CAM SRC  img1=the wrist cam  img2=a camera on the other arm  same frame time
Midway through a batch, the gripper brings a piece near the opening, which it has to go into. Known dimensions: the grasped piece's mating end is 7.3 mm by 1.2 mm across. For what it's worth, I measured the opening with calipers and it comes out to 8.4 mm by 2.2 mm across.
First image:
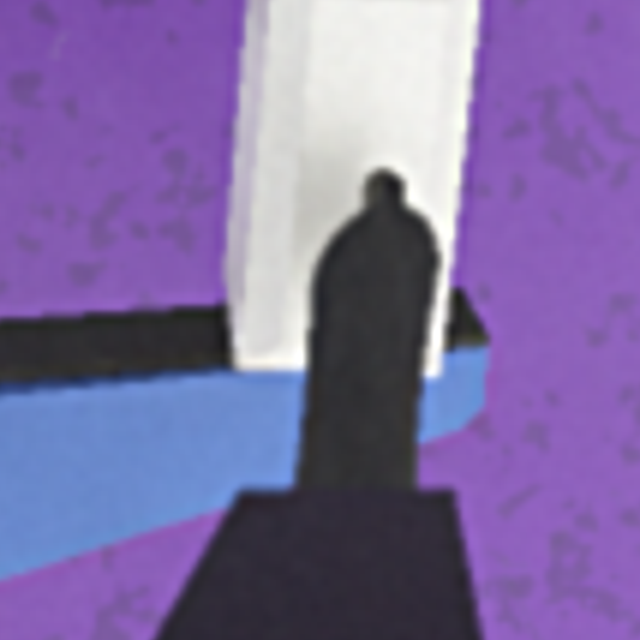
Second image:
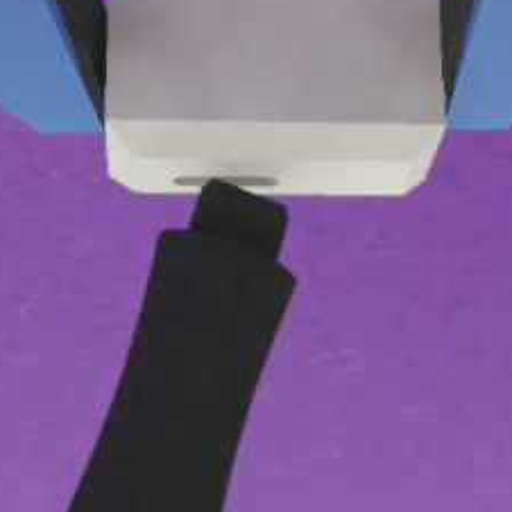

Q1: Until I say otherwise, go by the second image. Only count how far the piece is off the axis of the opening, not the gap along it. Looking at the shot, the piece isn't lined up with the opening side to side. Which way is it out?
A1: Right

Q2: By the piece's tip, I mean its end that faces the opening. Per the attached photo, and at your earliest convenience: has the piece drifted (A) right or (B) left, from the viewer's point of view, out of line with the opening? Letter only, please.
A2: A

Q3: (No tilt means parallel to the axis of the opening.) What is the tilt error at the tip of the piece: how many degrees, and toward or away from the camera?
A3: 9° away from the camera

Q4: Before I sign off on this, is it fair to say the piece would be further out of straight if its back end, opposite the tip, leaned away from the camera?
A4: No

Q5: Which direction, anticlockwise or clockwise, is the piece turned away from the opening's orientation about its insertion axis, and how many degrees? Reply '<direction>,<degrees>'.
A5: clockwise,12

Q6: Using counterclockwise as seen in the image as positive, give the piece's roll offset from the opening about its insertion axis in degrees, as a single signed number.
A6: -12

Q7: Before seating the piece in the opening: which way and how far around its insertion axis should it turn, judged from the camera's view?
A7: counterclockwise 12°

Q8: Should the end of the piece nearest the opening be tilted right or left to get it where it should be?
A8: left

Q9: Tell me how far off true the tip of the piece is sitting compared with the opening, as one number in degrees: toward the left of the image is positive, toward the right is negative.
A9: -16°
